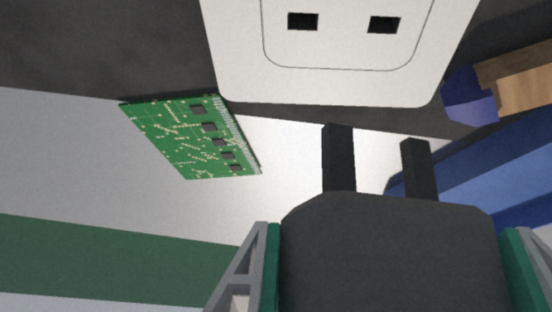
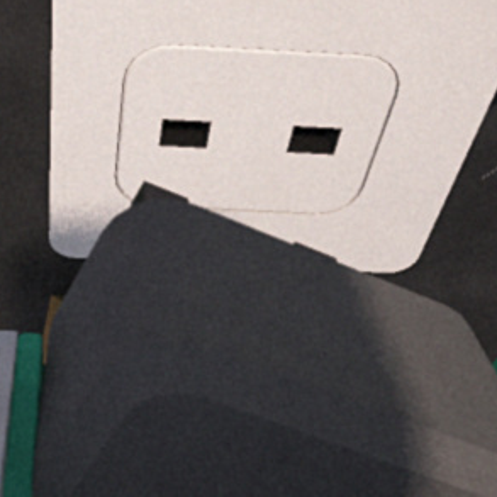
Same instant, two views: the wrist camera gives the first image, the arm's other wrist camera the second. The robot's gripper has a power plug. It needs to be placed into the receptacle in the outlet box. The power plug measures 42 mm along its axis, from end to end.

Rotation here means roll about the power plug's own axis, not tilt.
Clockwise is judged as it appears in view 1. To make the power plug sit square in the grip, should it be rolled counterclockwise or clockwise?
Counterclockwise

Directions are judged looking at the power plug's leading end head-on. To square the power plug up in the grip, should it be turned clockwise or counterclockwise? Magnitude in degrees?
23.0 deg clockwise

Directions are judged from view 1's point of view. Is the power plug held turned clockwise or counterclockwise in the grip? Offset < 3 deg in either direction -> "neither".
Clockwise

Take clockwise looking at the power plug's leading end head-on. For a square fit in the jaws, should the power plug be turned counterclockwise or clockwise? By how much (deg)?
23.0 deg clockwise
